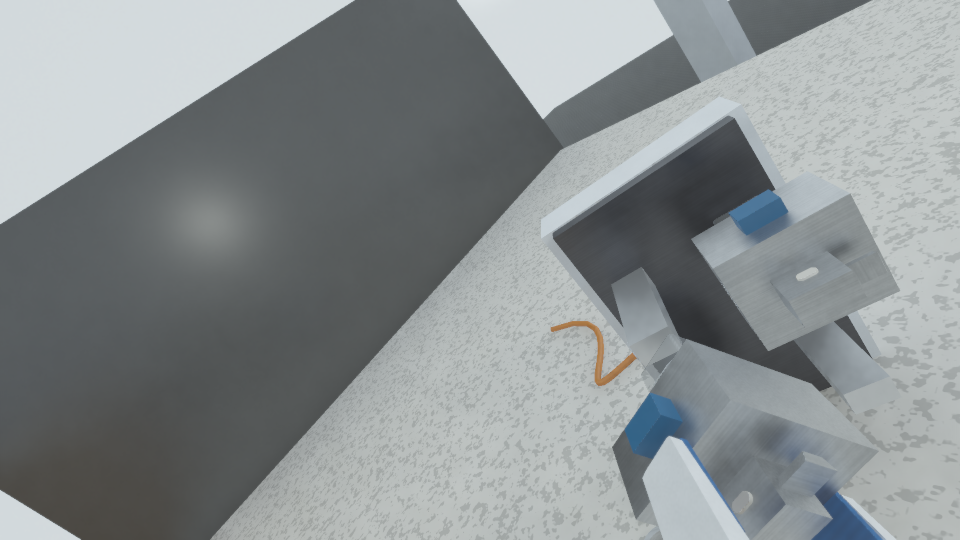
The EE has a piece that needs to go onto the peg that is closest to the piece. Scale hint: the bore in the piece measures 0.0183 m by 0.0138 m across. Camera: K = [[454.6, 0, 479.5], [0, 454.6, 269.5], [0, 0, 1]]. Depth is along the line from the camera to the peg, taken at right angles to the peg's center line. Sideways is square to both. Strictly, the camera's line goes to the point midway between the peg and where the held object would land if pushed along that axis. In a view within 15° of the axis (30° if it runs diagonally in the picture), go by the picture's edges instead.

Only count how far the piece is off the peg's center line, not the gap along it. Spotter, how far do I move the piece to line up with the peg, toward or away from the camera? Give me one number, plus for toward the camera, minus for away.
-1.3 mm

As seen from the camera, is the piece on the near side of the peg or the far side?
near

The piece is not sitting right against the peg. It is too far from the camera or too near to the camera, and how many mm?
Too near to the camera, by 1.3 mm.

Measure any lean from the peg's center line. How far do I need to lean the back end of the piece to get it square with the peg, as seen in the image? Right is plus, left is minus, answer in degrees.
-6°

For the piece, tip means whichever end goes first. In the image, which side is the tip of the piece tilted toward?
Left

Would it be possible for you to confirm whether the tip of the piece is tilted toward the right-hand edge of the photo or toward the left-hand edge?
It is tilted toward the left-hand edge.

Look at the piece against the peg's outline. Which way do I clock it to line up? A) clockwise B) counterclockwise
A

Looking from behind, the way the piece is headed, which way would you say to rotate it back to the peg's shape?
Clockwise.

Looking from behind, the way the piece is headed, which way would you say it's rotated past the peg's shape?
Counterclockwise.

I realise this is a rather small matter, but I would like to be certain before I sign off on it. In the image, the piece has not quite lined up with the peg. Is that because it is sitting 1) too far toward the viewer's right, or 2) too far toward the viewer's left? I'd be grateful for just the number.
1
